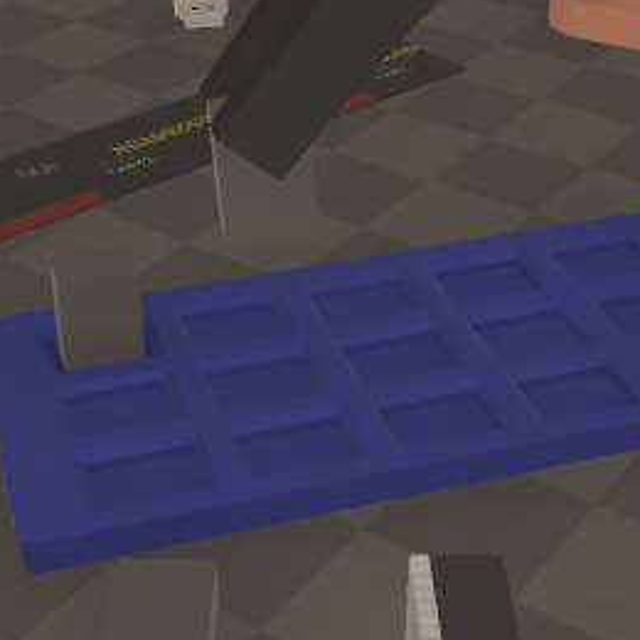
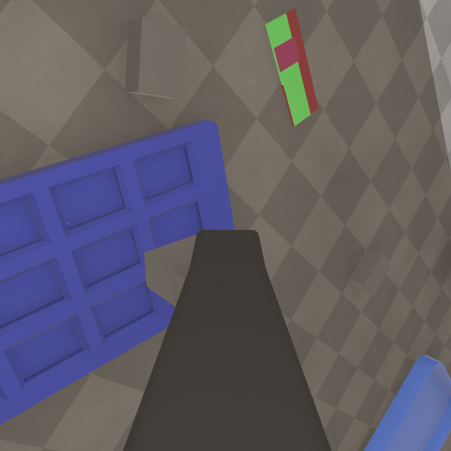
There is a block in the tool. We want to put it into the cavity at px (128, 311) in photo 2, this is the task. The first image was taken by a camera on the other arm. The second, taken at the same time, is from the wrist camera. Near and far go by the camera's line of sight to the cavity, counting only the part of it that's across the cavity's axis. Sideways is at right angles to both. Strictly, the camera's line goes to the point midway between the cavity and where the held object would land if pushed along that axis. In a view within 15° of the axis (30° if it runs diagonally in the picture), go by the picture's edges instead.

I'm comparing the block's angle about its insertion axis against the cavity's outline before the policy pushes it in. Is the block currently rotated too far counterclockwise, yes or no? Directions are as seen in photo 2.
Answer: No.

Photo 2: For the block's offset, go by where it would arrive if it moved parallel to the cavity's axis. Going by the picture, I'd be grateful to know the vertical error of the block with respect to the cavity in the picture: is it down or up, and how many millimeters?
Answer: Up, 20 mm

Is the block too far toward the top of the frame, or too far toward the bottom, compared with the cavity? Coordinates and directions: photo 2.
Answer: Too far toward the top

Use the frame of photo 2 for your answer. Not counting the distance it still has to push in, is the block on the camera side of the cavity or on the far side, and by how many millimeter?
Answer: On the camera side, 29 mm.

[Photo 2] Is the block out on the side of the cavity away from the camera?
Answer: No

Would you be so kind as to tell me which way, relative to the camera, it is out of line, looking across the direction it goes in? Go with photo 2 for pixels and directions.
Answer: Toward the camera

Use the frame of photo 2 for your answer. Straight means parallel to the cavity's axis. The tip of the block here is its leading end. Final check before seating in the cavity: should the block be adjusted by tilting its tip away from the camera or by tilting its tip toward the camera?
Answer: It should be adjusted by tilting its tip 6° away from the camera.

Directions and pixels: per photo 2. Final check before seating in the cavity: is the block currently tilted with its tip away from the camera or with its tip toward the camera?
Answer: It is tilted with its tip 6° toward the camera.
